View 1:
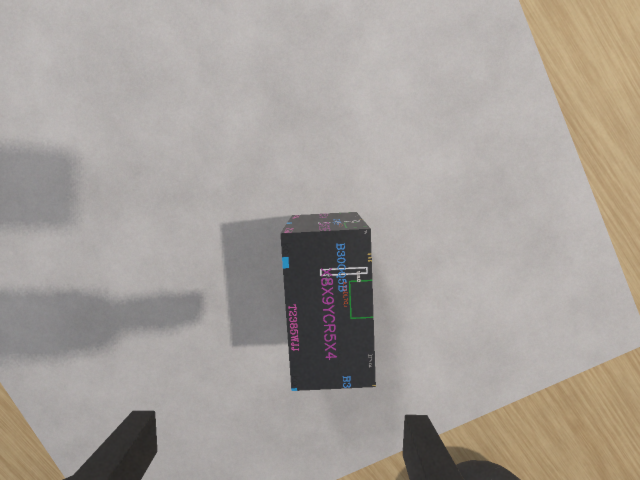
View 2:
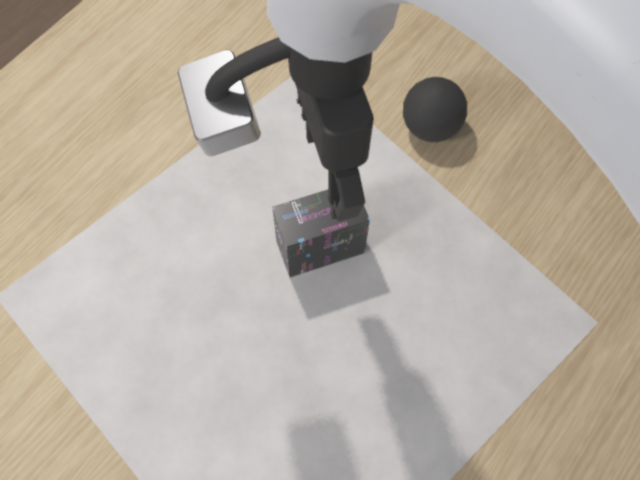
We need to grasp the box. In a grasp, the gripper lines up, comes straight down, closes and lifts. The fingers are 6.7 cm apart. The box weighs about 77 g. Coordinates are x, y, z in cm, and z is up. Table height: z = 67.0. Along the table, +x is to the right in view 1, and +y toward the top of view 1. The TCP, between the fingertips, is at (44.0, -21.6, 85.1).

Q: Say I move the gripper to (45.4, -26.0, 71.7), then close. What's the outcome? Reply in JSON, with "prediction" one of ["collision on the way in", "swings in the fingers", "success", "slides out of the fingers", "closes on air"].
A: {"prediction": "success"}

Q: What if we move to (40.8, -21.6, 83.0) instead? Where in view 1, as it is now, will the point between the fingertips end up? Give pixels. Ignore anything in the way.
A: (186, 392)

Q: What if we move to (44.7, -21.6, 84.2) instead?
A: (307, 413)

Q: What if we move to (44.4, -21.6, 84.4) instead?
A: (295, 418)

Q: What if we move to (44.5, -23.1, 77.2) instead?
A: (307, 355)

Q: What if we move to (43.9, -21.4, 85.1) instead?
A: (276, 427)

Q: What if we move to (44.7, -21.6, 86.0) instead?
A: (301, 457)
